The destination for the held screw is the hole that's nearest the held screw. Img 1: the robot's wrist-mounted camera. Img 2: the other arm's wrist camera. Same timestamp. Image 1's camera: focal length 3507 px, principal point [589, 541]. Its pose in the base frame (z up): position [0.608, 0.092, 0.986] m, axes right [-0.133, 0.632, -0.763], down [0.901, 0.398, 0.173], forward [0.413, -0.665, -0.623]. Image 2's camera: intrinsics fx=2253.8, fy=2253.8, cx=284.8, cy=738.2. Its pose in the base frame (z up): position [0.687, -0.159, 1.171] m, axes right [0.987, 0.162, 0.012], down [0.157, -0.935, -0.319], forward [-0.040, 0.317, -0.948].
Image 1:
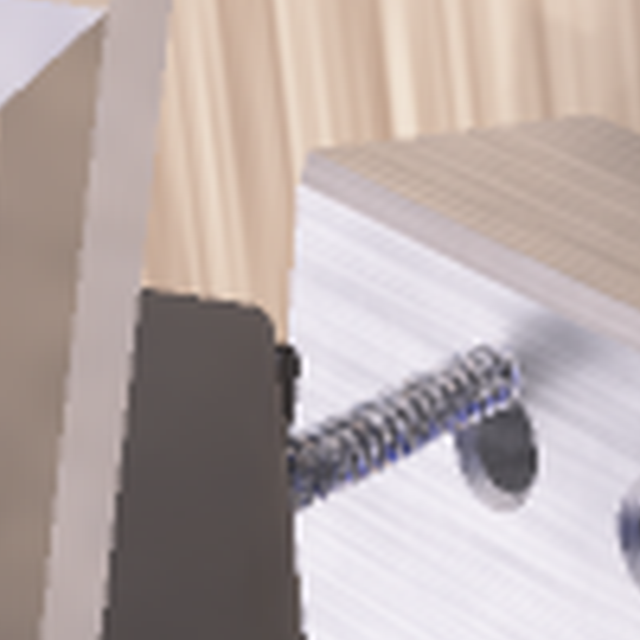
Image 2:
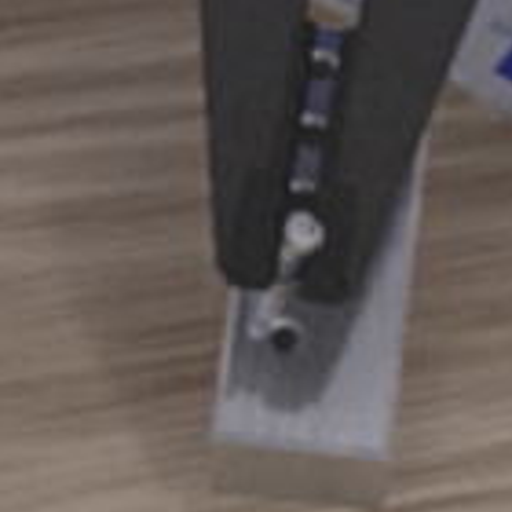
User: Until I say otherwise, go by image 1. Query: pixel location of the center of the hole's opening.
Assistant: [495, 447]
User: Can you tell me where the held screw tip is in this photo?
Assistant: [499, 370]
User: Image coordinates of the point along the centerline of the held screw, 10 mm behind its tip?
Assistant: [315, 464]
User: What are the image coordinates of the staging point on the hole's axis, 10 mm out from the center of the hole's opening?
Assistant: [301, 486]
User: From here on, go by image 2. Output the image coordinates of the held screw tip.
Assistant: [257, 329]
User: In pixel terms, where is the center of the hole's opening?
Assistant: [284, 336]
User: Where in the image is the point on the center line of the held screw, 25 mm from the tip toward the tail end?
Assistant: [305, 228]
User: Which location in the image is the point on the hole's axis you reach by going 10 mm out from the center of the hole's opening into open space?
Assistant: [285, 299]
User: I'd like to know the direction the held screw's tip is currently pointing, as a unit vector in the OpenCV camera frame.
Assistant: [-0.25, 0.35, 0.90]
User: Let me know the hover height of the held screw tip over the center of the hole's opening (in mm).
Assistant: 0.5 mm
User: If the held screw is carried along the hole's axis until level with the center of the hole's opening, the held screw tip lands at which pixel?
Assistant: [257, 331]
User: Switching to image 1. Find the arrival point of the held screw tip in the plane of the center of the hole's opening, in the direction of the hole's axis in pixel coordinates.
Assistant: [508, 368]
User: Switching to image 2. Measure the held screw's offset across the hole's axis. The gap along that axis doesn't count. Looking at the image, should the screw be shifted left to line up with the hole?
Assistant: No
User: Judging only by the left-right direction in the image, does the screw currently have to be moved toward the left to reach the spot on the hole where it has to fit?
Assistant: No
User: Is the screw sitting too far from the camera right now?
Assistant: Yes
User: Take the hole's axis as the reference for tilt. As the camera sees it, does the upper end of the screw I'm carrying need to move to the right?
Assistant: No
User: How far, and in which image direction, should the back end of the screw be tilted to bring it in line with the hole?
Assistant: 14° to the left
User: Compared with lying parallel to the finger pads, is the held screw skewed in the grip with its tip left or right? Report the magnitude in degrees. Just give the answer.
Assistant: Left, 13 degrees
